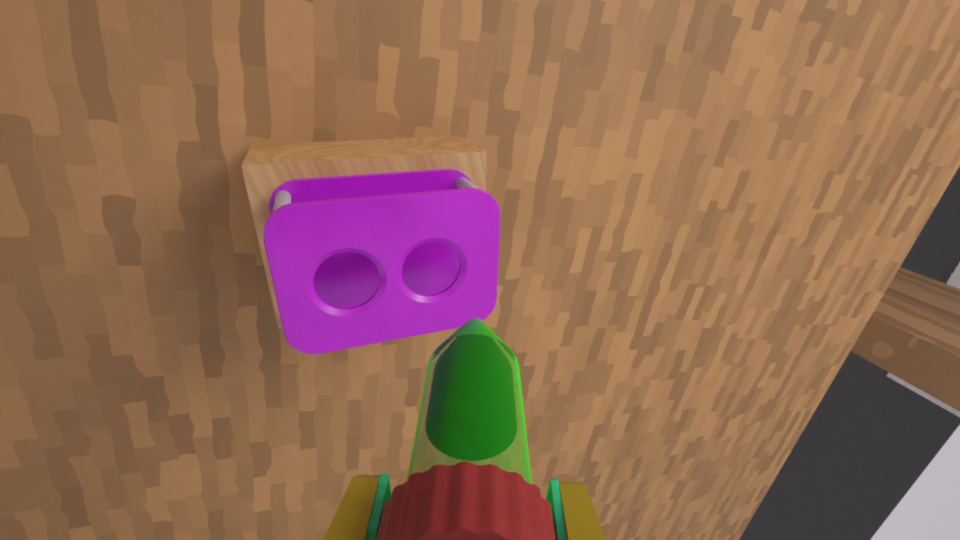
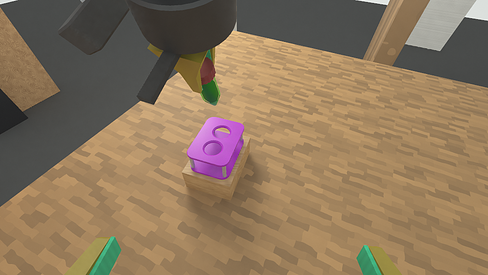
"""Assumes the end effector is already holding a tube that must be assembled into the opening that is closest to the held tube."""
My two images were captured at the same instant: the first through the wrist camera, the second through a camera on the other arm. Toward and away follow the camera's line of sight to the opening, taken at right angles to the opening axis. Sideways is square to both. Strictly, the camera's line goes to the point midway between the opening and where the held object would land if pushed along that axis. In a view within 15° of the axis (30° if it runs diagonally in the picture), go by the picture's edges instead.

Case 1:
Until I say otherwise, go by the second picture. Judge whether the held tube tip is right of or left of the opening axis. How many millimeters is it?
Left, 5.7 mm
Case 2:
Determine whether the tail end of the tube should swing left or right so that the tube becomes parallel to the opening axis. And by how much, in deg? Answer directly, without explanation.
Right, 9.4°
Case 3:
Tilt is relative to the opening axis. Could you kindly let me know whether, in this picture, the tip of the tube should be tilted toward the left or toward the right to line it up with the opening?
The tip should be tilted toward the left.
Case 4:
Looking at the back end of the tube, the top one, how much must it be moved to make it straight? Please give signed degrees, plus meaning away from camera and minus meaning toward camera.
+18.4°
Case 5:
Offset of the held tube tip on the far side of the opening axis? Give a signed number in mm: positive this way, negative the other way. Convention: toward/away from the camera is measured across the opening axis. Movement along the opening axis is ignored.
2.3
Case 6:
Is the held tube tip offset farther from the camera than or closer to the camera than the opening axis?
Farther
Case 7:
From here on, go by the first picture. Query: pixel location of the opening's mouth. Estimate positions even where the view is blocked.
[432, 271]
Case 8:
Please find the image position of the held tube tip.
[475, 326]
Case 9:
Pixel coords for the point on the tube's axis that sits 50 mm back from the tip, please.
[468, 502]
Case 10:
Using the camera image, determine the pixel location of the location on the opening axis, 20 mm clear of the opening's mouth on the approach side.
[448, 298]
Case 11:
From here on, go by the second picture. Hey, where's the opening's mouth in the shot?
[221, 132]
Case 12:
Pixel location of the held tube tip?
[214, 103]
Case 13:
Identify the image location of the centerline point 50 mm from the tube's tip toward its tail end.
[203, 76]
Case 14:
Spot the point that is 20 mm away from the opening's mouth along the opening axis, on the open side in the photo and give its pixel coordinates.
[220, 120]
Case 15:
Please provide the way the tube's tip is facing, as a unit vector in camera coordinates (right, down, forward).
[0.09, 0.39, 0.92]
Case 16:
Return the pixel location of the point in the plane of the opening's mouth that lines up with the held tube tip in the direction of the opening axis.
[217, 131]
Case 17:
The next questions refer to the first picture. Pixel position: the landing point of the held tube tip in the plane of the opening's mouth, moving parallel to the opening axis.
[431, 255]
